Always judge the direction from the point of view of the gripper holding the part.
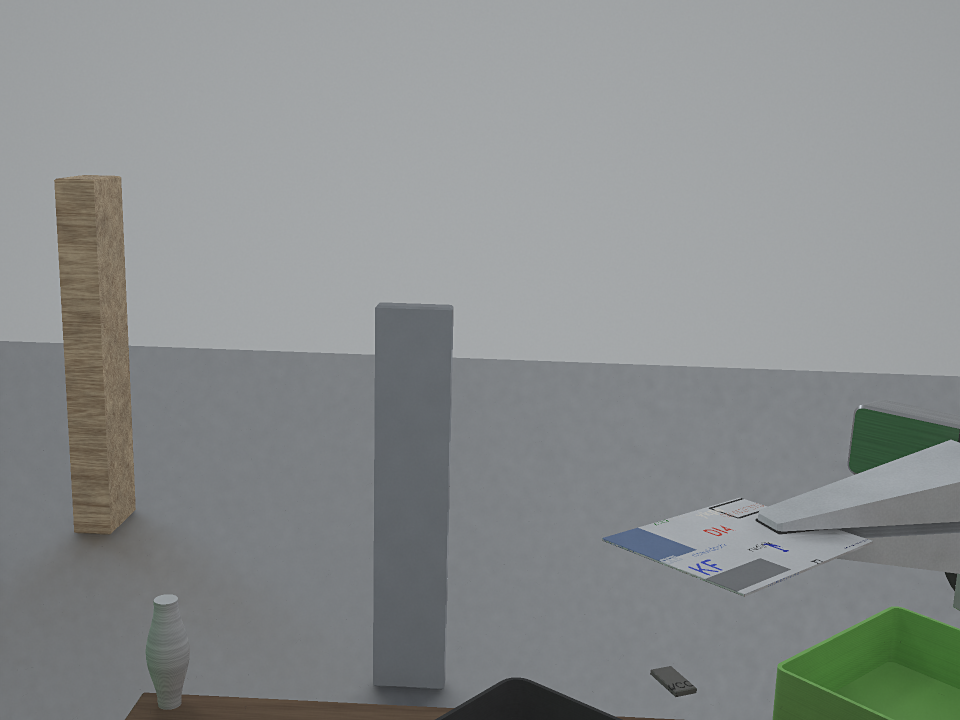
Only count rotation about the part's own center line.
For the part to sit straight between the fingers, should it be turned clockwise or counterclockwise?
Clockwise
